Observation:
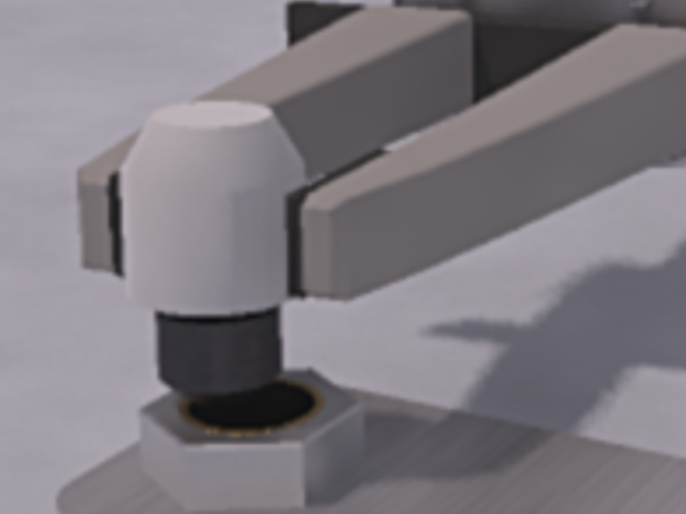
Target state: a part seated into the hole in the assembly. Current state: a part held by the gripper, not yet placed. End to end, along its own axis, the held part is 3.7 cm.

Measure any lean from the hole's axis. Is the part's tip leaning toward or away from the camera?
It's leaning toward the camera.
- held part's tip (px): (221, 388)
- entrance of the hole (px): (252, 404)
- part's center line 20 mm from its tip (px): (216, 242)
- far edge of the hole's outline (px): (250, 380)
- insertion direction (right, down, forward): [-0.03, 0.96, 0.29]
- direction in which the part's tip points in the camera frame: [-0.03, 0.97, 0.24]
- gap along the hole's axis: 2 mm
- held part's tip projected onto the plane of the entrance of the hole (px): (221, 400)
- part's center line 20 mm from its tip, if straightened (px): (215, 244)
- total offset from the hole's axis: 4 mm
